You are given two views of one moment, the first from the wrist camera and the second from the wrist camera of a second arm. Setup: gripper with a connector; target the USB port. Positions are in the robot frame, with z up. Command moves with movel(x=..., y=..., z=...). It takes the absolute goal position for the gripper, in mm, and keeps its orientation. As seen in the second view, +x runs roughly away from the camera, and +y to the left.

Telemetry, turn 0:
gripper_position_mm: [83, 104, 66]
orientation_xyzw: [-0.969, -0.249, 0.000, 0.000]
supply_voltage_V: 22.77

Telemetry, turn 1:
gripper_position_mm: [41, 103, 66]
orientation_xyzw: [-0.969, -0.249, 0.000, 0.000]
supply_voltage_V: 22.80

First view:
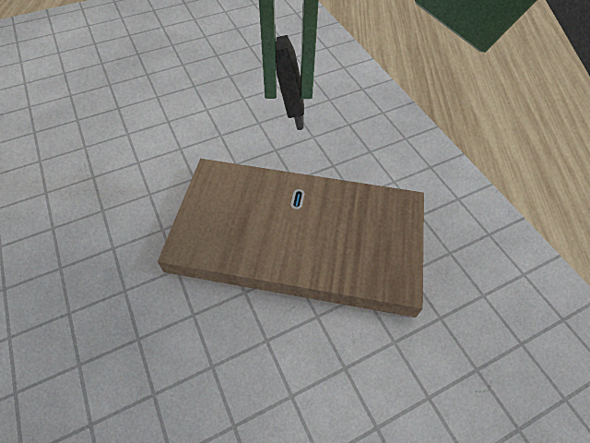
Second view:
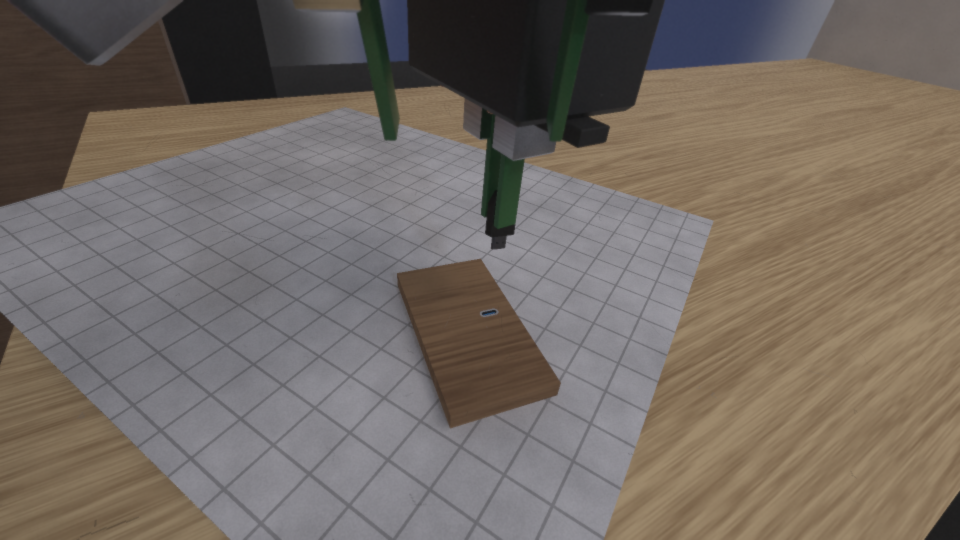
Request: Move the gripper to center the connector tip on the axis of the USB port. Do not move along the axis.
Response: movel(x=41, y=104, z=66)
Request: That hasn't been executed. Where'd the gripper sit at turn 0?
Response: [83, 104, 66]
